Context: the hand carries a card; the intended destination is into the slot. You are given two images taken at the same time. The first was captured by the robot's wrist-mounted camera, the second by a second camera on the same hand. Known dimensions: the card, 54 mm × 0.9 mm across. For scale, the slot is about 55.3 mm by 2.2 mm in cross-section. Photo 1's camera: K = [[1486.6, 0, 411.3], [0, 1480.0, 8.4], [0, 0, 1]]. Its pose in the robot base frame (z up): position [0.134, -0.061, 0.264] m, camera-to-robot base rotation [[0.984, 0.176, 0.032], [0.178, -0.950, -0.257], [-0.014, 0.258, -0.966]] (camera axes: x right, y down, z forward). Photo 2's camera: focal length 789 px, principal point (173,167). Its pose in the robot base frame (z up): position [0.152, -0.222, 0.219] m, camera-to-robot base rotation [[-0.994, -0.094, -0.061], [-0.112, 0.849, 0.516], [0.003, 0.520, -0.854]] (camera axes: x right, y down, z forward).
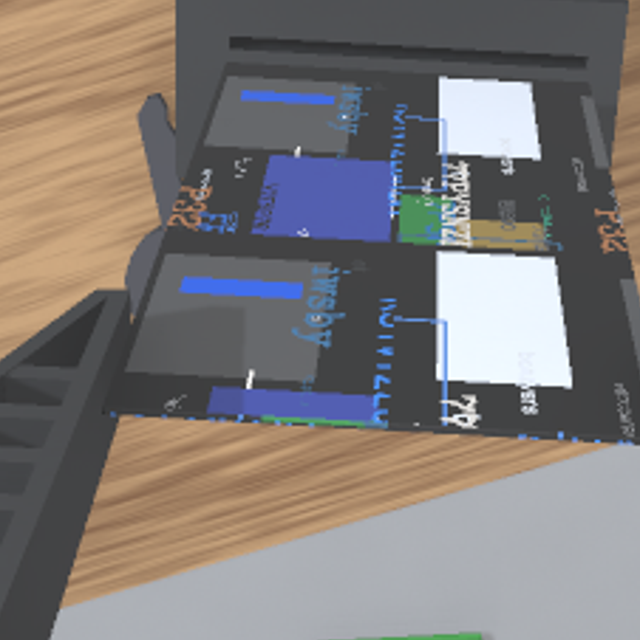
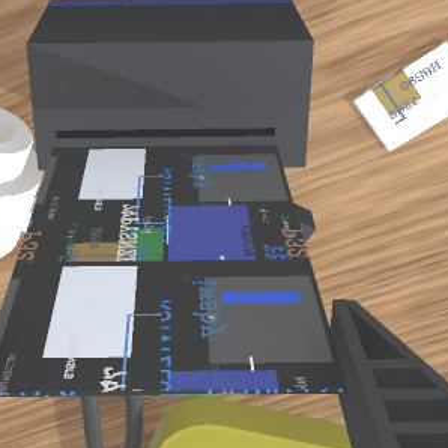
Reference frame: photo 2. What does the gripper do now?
It's lined up and straight, so push it straight in.

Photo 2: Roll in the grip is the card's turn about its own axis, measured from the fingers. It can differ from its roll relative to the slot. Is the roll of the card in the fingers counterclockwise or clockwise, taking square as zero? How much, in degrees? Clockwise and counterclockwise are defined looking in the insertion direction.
0°

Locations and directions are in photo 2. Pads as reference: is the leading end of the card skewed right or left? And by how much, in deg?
0°

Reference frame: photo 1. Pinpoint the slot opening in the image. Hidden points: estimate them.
(408,52)

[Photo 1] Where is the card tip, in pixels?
(407,74)

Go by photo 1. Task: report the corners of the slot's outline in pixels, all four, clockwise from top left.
(231,36), (587,56), (586,69), (230,49)

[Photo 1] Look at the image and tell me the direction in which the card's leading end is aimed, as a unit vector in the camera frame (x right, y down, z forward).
[0.02, -0.35, 0.94]

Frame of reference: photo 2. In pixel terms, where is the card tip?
(165,147)

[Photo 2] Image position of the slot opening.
(165,133)

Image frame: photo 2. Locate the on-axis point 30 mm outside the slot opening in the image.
(164,188)

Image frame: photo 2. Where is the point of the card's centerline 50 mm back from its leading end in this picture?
(162,259)

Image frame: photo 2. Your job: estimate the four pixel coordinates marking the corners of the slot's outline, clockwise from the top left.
(56,130), (274,128), (274,136), (56,138)

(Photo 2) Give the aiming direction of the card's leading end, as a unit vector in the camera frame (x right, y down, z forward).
[0.00, -0.44, 0.90]

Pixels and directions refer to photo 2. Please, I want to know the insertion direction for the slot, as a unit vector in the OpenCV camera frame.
[0.00, -0.44, 0.90]

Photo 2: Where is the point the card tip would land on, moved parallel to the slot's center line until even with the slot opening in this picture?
(165,133)

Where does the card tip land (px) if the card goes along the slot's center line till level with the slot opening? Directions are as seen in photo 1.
(408,52)
